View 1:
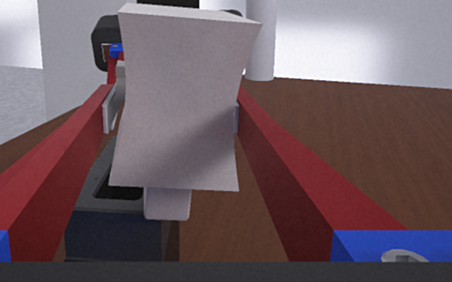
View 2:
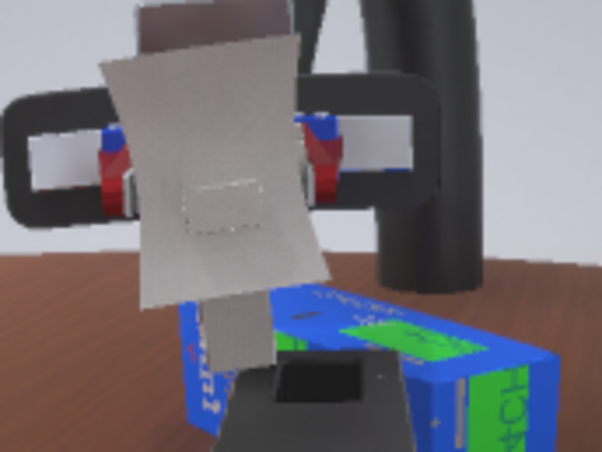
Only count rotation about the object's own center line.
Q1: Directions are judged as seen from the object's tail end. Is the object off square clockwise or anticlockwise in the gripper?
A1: Anticlockwise

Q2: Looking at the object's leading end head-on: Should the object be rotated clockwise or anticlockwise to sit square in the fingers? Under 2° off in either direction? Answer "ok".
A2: Anticlockwise

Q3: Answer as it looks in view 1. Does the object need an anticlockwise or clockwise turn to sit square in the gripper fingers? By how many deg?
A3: 4° clockwise
